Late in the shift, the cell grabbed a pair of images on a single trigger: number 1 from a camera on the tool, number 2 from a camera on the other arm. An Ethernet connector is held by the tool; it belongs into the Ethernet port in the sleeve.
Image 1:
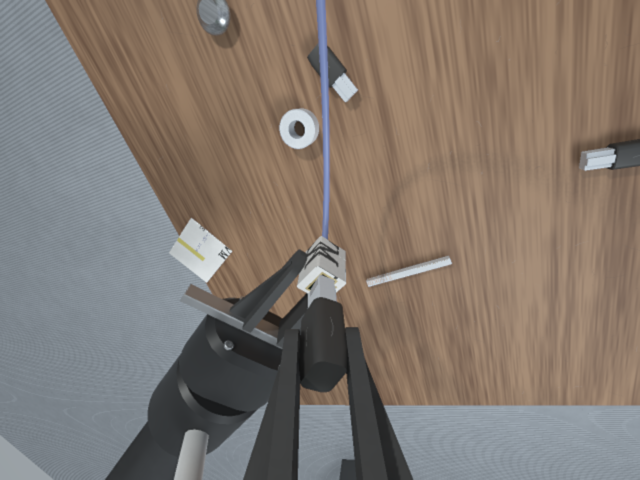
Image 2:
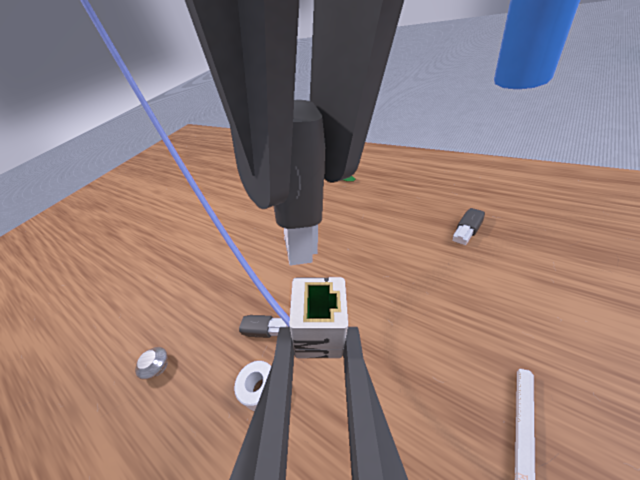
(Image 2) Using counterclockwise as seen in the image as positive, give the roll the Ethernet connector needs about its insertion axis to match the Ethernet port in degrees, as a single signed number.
-12
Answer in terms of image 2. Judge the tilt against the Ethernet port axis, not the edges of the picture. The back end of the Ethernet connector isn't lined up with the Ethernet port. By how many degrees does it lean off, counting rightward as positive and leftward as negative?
+2°
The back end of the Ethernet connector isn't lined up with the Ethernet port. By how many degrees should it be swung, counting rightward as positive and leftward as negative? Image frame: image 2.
-2°
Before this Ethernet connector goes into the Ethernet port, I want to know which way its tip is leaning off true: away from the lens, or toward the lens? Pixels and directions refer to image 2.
Toward the lens
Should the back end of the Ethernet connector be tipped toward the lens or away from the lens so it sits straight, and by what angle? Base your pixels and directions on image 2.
Toward the lens, 6°
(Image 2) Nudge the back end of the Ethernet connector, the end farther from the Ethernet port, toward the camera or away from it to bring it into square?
Toward the camera
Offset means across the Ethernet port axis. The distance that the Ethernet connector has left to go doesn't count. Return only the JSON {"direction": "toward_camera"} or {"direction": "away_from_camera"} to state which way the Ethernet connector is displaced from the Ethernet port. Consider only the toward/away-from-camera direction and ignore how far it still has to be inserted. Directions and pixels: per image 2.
{"direction": "away_from_camera"}
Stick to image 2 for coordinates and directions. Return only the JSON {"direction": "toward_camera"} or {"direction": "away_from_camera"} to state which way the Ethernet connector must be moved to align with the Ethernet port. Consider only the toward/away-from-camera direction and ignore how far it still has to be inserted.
{"direction": "toward_camera"}
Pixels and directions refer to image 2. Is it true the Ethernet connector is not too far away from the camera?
No
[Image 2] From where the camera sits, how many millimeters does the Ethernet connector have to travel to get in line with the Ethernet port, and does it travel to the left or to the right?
5.7 mm, to the right
